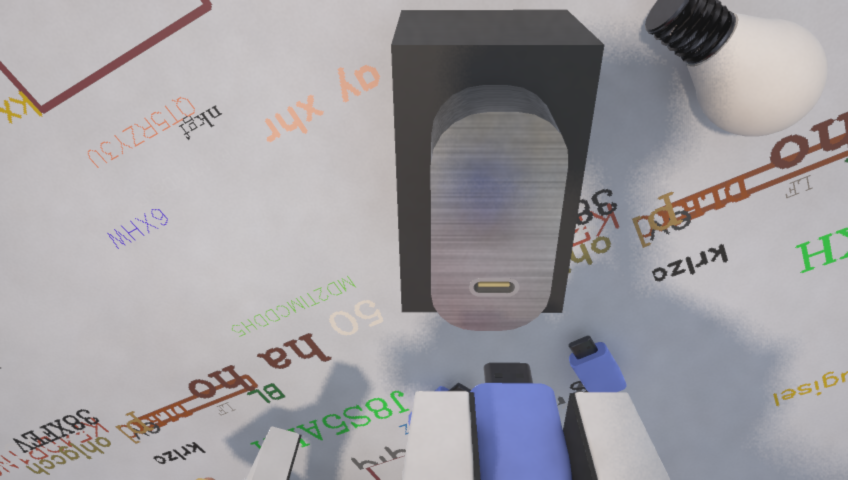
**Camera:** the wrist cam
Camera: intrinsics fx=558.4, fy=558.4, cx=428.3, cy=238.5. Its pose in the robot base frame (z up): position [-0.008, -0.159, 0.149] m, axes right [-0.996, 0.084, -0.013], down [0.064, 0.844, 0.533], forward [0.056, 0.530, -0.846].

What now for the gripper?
It's lined up and straight, so push it straight in.
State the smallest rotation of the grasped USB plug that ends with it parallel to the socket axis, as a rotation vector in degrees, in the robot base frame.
[0, 0, 0]
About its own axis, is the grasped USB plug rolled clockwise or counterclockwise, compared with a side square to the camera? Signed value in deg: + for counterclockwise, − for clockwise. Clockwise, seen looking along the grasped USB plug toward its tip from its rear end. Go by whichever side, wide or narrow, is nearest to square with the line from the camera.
-10
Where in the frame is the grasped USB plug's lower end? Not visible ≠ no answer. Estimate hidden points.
[506, 366]
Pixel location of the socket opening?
[494, 287]
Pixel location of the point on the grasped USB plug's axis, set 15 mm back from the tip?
[516, 436]
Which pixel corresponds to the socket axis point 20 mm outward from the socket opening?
[503, 353]
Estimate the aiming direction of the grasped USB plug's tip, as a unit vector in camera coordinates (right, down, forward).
[0.01, -0.54, 0.84]
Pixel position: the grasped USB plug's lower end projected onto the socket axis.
[505, 366]
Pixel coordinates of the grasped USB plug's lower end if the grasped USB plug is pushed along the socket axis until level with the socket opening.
[495, 287]
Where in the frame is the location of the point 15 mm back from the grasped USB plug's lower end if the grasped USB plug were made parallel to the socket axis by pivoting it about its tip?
[516, 436]
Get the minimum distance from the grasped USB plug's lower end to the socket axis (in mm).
0.2
